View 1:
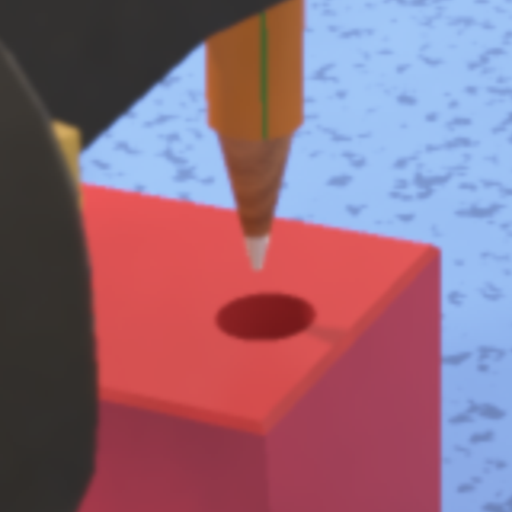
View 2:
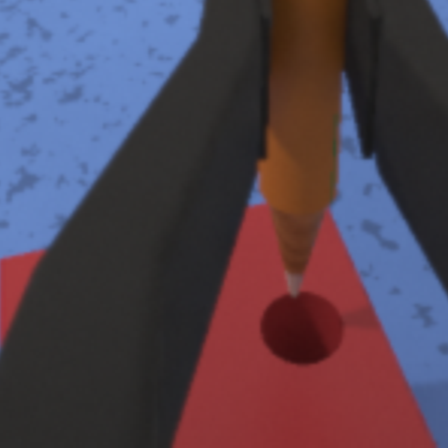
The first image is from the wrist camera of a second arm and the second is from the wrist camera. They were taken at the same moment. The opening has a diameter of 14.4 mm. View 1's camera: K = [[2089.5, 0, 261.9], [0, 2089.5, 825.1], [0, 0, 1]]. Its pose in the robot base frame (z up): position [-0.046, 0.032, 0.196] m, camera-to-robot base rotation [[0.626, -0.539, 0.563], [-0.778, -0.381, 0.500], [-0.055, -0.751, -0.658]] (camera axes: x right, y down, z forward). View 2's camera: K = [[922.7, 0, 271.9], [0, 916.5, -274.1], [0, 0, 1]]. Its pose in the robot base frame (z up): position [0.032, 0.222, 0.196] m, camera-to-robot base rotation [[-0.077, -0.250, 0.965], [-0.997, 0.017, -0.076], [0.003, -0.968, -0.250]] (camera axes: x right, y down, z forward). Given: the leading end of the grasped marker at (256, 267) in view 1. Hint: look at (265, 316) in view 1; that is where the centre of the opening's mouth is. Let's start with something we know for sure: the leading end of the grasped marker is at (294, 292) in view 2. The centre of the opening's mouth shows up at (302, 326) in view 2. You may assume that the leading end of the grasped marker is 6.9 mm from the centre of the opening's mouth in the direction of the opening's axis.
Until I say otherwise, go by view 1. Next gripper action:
Swing the grasped marker's top 3 degrees left, pivoting on its leading end. Move the grasped marker 0.8 mm right and 1.2 mm closer to the camera. Then push it straight in.

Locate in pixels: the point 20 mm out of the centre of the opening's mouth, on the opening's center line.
(257, 181)

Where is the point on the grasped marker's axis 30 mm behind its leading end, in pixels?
(254, 52)

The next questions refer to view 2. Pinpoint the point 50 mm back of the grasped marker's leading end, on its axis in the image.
(304, 27)

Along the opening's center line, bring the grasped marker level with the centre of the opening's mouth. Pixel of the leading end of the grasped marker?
(293, 325)

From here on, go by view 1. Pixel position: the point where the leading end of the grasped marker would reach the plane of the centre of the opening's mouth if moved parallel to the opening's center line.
(259, 313)

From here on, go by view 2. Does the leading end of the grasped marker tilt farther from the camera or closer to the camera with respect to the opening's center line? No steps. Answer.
closer

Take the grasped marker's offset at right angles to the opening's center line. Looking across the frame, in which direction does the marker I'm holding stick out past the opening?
To the left.

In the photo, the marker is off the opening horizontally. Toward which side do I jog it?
The right side

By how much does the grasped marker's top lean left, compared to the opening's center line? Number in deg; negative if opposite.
-1

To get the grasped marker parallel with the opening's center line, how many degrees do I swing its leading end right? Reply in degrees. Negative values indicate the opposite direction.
1
